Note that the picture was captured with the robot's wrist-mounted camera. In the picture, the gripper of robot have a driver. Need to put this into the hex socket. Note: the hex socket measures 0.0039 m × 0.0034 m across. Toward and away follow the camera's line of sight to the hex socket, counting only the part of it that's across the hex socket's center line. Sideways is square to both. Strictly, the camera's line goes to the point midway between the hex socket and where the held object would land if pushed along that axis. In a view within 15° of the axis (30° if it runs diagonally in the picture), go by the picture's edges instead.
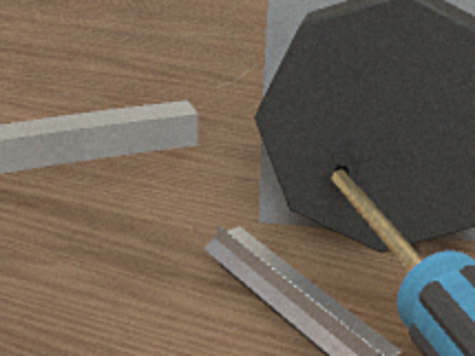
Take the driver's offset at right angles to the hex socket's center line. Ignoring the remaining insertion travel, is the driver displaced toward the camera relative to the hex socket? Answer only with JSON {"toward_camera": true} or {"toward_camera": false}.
{"toward_camera": true}
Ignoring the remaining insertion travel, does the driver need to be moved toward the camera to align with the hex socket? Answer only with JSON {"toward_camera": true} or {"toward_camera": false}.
{"toward_camera": false}
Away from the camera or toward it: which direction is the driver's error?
Toward the camera.
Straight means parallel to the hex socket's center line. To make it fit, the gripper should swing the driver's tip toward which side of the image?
Right
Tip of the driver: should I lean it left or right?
Right.
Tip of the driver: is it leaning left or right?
Left.
